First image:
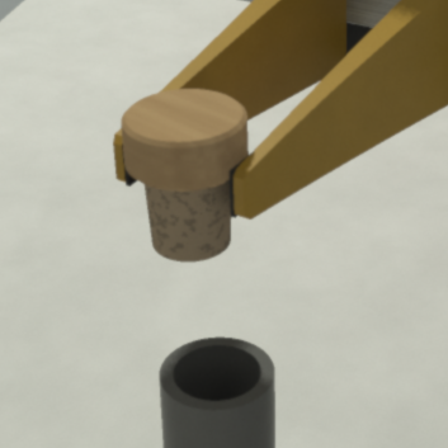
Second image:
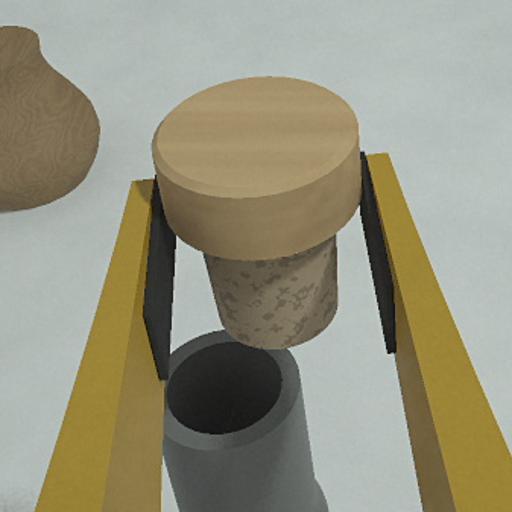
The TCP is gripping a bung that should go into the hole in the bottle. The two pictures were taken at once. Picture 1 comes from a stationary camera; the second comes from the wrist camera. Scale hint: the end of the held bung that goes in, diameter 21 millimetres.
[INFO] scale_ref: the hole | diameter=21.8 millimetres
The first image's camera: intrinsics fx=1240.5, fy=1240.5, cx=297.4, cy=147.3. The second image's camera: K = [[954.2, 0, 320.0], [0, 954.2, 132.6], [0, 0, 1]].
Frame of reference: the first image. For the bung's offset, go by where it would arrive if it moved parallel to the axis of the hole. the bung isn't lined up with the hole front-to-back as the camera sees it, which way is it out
back, away from the camera

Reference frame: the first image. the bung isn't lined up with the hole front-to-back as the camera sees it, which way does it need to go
forward, toward the camera

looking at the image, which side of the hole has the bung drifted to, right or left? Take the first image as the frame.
left

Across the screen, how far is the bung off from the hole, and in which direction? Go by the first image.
5.1 mm to the left

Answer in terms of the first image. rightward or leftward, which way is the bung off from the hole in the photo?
leftward
